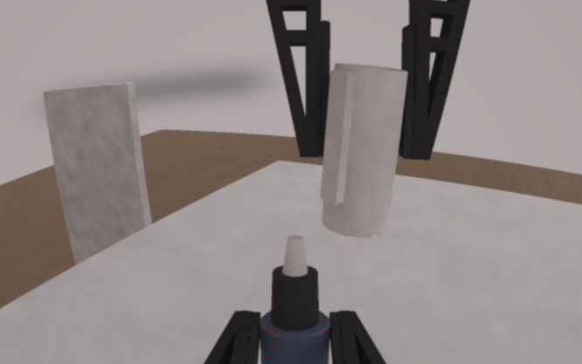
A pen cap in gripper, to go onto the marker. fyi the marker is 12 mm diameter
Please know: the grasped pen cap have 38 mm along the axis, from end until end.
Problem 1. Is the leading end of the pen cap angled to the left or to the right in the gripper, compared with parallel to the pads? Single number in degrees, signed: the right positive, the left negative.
-3
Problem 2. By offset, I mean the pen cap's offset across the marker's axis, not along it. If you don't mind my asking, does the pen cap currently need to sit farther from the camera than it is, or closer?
closer
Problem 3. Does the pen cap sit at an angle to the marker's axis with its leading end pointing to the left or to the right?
Left
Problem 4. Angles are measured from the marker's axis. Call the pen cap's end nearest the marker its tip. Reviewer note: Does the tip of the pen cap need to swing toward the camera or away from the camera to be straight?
The tip needs to swing 8° toward the camera.
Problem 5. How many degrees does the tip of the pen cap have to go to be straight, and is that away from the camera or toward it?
8°, toward the camera
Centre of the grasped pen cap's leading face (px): (354, 223)
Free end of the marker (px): (295, 237)
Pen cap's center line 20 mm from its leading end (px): (363, 144)
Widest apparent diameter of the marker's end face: 15 px
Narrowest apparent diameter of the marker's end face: 4 px
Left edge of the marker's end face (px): (287, 237)
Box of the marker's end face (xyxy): [287, 235, 302, 239]
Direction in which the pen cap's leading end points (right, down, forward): [-0.06, 0.90, 0.43]
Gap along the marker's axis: 1.4 mm
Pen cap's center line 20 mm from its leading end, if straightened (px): (356, 142)
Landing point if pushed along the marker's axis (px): (354, 229)
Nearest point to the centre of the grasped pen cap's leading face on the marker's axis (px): (295, 231)
